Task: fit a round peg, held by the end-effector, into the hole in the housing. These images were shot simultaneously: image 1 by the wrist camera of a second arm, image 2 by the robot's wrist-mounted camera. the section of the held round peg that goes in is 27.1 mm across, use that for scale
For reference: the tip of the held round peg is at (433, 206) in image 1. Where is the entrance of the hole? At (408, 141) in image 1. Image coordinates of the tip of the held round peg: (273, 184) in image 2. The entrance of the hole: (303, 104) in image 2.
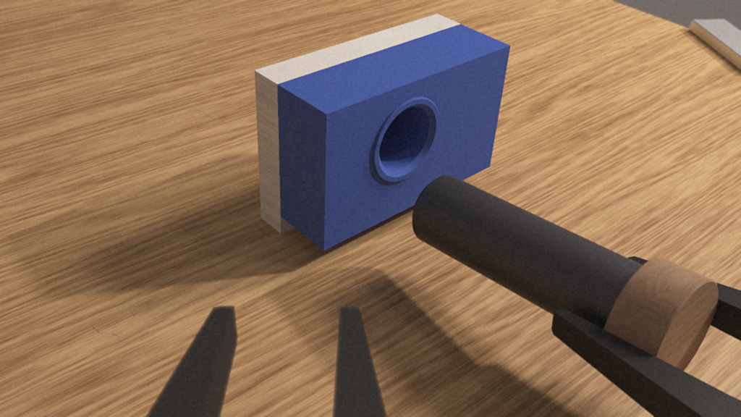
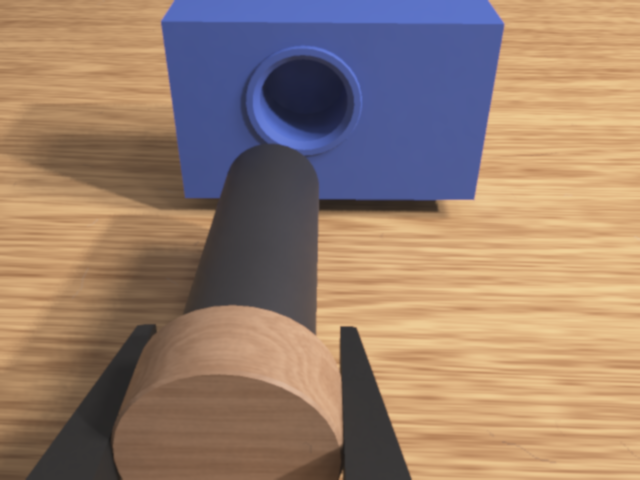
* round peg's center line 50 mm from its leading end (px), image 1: (541, 262)
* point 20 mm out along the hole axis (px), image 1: (445, 162)
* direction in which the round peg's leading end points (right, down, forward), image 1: [-0.67, -0.37, 0.64]
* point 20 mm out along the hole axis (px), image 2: (301, 134)
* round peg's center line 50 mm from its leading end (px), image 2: (257, 278)
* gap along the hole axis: 2.40 cm
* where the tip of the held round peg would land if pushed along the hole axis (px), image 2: (278, 145)
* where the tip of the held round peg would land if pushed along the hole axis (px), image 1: (390, 178)
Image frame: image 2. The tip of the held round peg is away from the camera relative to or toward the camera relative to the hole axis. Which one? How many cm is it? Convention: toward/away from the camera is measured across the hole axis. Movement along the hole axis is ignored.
away, 1.51 cm
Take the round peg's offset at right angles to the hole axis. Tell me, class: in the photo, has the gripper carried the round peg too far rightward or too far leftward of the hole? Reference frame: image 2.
It has carried it too far leftward.
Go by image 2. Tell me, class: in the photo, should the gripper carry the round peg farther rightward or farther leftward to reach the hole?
It should carry it farther rightward.
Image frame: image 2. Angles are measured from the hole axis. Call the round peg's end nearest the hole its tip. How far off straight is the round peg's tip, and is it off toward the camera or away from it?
6°, away from the camera
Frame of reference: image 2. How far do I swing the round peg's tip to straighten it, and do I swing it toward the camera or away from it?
6°, toward the camera
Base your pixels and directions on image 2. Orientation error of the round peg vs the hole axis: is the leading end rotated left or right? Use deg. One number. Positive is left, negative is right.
-1
